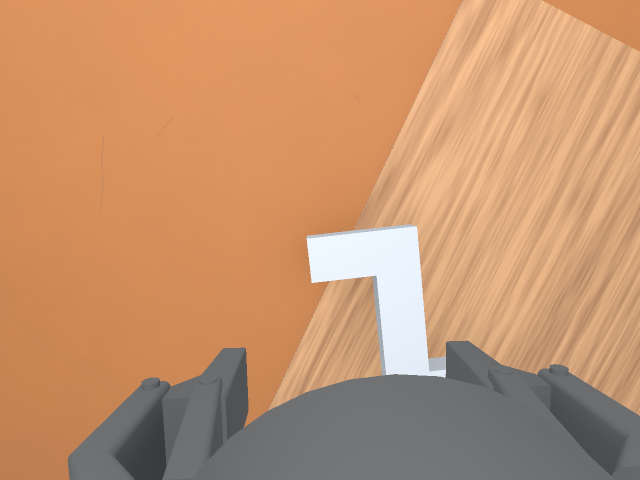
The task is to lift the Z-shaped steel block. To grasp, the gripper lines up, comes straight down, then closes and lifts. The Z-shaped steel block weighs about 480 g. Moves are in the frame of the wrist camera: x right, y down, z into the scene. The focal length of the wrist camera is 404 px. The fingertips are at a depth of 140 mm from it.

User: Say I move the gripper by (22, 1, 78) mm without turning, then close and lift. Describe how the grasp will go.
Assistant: It's held firmly, and lifts cleanly.

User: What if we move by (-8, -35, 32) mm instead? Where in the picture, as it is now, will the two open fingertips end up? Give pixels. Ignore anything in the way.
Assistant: (243, 272) and (404, 267)

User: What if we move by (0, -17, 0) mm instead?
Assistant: (247, 330) and (445, 324)

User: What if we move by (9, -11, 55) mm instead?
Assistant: (287, 317) and (429, 313)

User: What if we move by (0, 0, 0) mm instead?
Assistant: (247, 379) and (445, 373)
